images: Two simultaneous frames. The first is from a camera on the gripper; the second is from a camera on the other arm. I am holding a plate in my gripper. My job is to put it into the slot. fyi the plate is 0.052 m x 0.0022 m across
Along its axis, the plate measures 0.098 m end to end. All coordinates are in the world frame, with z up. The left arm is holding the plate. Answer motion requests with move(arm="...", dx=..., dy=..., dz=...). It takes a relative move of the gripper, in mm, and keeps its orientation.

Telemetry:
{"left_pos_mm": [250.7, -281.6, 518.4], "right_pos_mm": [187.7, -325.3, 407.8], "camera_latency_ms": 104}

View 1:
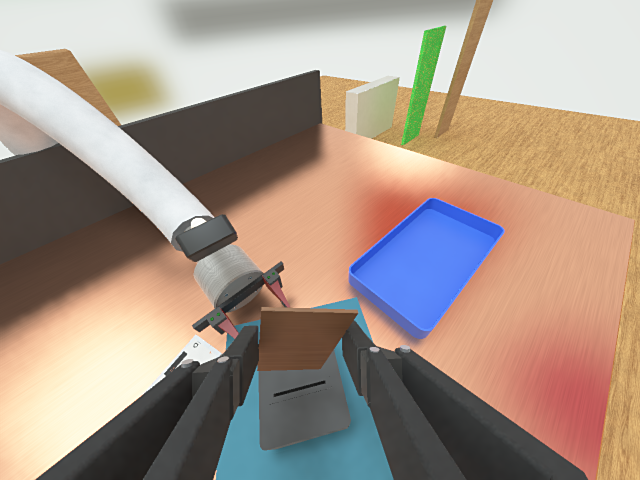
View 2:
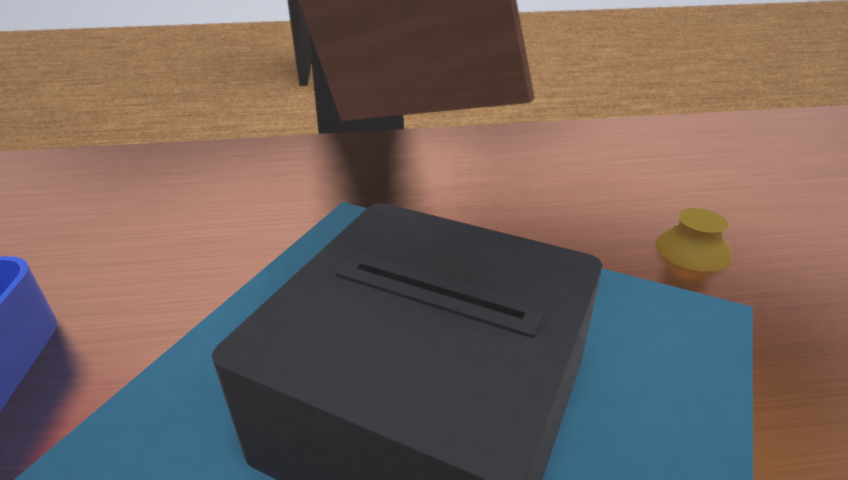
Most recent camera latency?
104 ms
